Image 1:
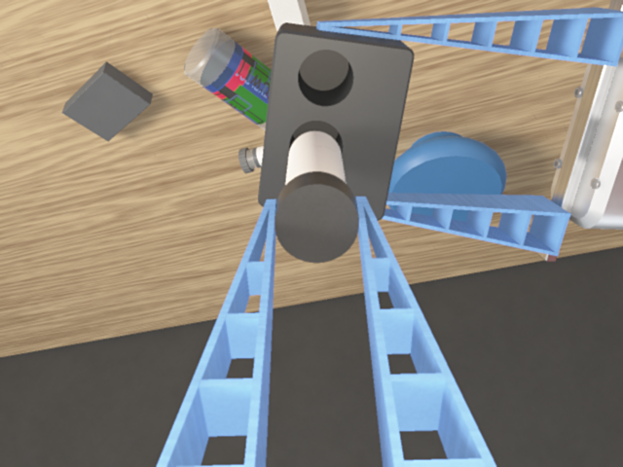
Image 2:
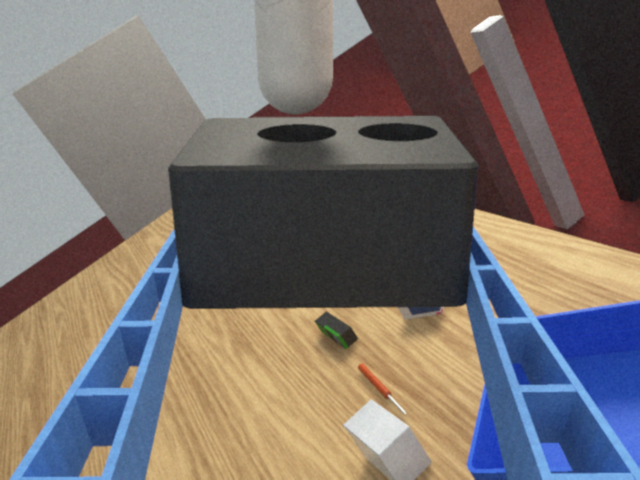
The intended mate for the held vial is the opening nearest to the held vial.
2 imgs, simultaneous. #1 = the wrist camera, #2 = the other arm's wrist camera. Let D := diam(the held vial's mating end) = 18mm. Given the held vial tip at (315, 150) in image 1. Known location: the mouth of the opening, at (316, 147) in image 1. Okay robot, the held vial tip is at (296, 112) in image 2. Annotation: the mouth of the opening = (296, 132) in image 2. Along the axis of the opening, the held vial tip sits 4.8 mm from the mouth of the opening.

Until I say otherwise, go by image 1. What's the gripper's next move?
It's lined up and straight, so push it straight in.

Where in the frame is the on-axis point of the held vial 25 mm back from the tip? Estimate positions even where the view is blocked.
(315, 171)

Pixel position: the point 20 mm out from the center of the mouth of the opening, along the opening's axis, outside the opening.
(316, 162)

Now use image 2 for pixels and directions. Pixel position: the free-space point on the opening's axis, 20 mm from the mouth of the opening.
(294, 48)

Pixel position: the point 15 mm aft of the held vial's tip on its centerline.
(294, 49)

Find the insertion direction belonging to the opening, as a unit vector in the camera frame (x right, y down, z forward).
[0.01, 0.92, 0.38]

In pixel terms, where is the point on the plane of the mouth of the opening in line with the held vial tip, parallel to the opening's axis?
(296, 132)

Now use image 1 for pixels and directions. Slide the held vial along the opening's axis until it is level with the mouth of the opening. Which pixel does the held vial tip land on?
(314, 147)

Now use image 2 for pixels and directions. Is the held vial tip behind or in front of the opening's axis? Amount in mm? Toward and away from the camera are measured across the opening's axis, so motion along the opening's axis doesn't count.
0 mm
